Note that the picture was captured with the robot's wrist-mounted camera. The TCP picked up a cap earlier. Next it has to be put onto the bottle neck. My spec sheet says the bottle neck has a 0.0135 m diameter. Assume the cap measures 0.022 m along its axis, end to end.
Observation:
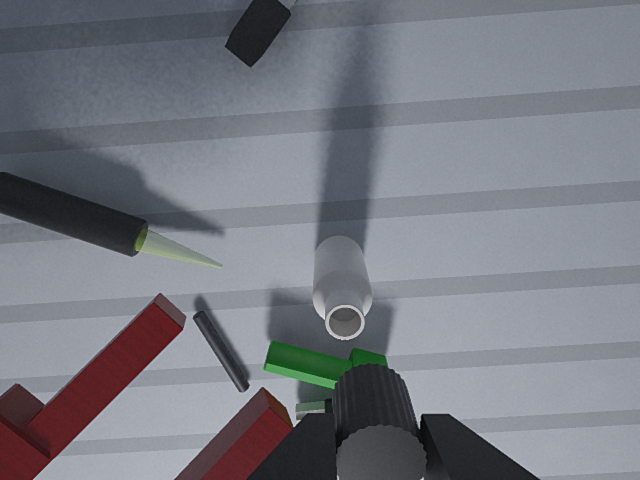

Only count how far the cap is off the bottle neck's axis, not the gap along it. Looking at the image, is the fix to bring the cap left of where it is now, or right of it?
The fix is to bring it left.
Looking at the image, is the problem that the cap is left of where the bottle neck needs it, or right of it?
It's right of it.
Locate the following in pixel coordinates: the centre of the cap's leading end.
(369, 396)
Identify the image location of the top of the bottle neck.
(345, 322)
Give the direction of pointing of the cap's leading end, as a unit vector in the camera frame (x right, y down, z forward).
[0.00, -0.30, 0.95]
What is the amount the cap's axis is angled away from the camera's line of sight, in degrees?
36°
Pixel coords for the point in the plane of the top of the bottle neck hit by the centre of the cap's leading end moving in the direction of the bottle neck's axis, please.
(357, 320)
